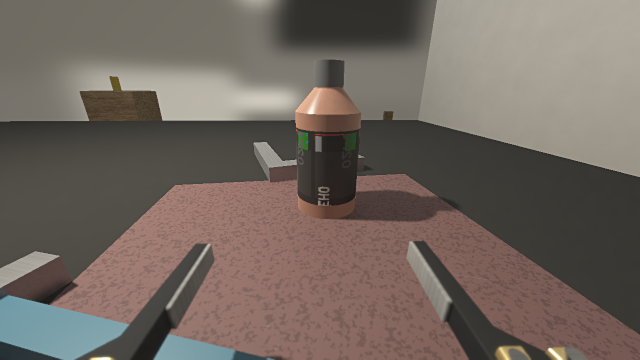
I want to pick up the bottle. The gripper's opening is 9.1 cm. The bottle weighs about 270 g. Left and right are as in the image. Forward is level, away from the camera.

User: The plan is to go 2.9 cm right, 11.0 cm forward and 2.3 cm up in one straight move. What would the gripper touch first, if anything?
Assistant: Nothing
